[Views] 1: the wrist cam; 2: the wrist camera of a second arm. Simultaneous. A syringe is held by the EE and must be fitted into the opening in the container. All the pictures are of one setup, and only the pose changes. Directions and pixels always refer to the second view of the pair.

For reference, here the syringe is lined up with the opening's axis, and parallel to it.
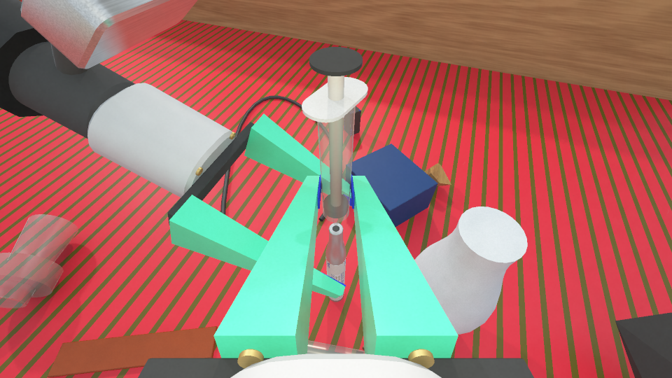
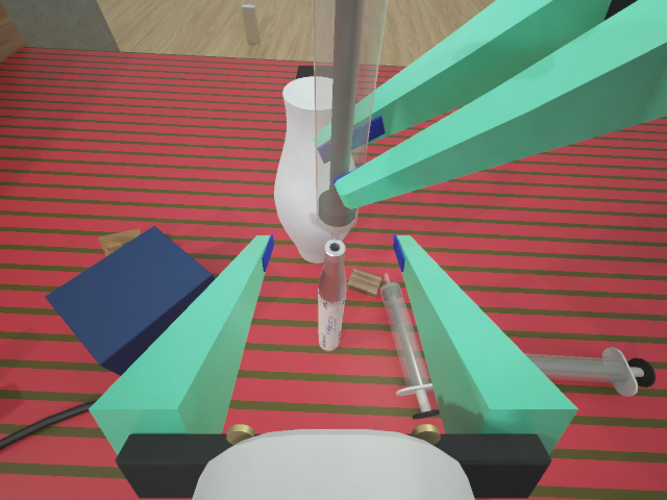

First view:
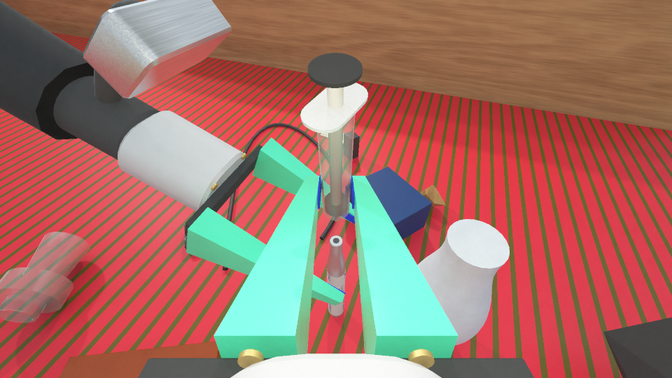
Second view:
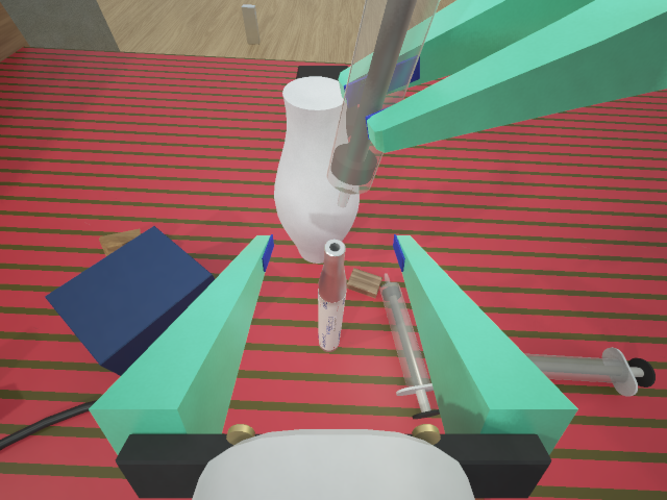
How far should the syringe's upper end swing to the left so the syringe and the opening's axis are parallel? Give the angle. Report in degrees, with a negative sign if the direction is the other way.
9
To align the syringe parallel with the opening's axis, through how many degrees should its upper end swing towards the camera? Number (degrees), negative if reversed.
3
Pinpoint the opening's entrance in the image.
[334, 247]
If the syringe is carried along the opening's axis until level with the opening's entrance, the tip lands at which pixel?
[338, 246]
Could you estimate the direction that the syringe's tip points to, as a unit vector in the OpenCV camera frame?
[-0.20, 0.62, 0.76]
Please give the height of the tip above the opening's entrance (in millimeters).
26.0 mm

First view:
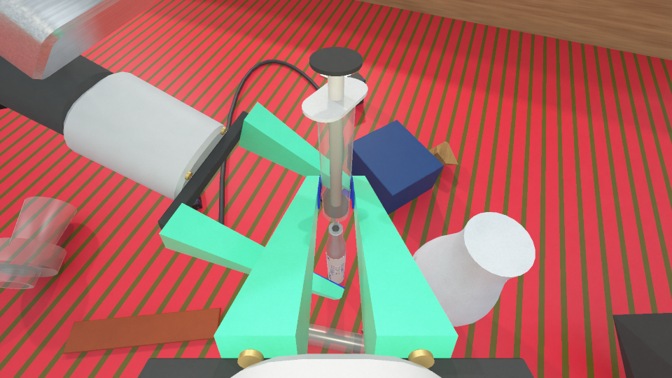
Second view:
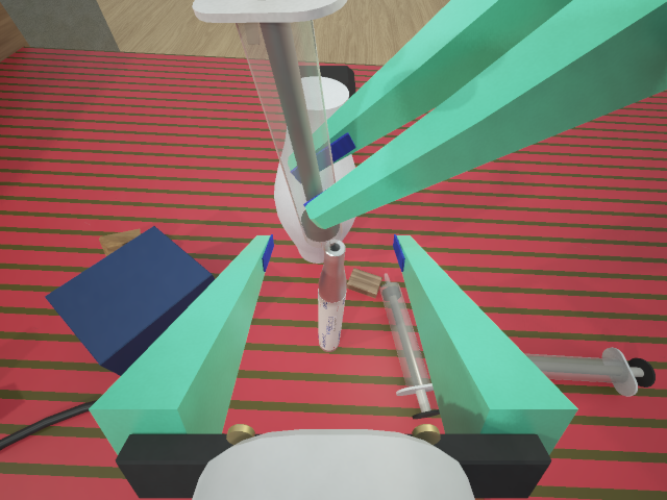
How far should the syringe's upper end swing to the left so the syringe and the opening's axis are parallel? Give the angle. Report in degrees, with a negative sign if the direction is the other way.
-8
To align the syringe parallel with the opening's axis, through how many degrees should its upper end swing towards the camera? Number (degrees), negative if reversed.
-3
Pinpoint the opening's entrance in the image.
[334, 247]
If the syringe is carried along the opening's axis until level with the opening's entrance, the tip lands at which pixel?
[326, 248]
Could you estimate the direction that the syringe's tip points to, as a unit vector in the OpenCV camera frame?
[0.11, 0.55, 0.83]
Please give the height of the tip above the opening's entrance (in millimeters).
0.4 mm

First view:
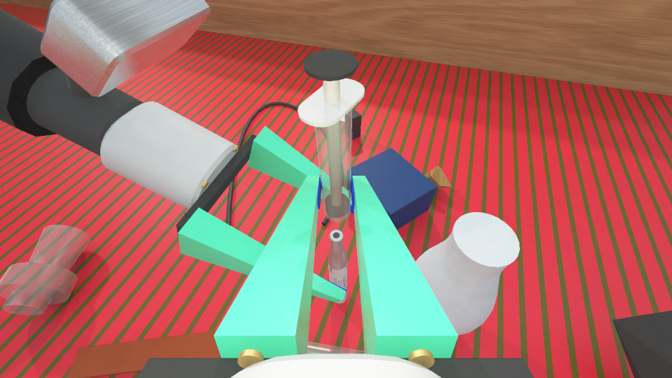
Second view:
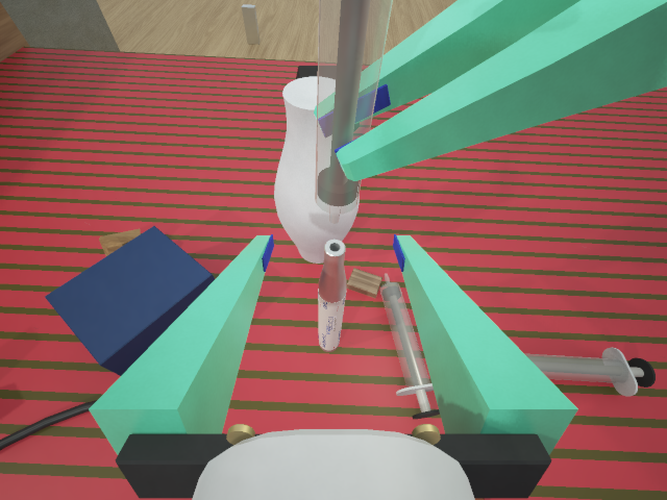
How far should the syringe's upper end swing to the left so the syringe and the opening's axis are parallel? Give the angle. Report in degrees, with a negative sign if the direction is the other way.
2
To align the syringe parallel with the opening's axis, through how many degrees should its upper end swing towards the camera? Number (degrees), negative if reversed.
1
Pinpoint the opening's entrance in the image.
[334, 247]
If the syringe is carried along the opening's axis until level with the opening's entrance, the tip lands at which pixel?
[332, 245]
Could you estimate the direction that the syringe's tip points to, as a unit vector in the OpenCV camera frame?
[-0.06, 0.60, 0.80]
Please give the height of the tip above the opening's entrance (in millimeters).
16.4 mm

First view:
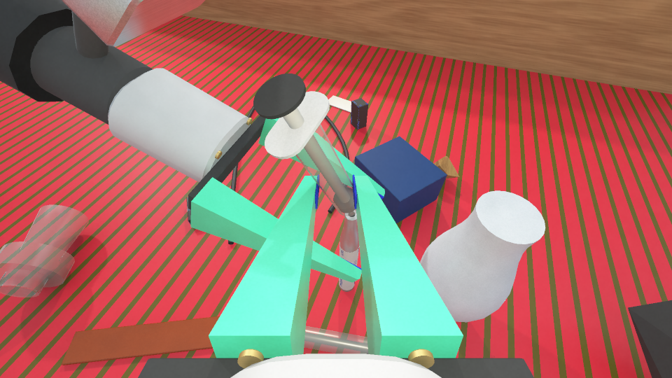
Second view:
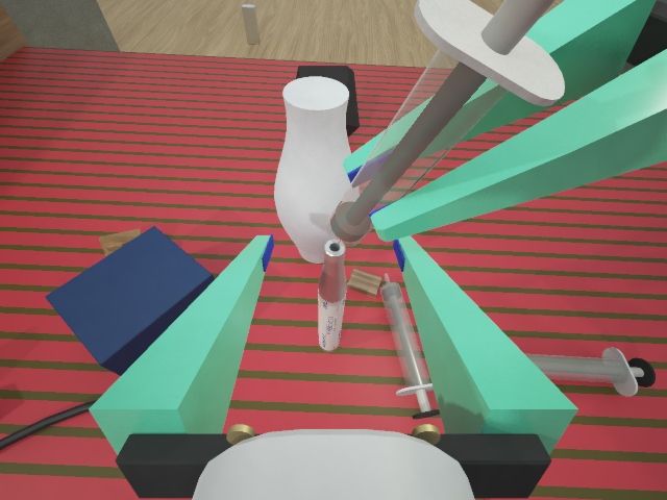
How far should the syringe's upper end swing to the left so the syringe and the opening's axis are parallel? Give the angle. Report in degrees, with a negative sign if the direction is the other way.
17
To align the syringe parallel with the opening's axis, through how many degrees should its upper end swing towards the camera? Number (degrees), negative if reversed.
-12
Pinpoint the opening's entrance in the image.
[334, 247]
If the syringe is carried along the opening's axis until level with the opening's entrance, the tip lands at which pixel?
[335, 245]
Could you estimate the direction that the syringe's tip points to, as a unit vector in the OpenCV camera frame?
[-0.32, 0.37, 0.87]
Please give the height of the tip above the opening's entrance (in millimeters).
3.2 mm
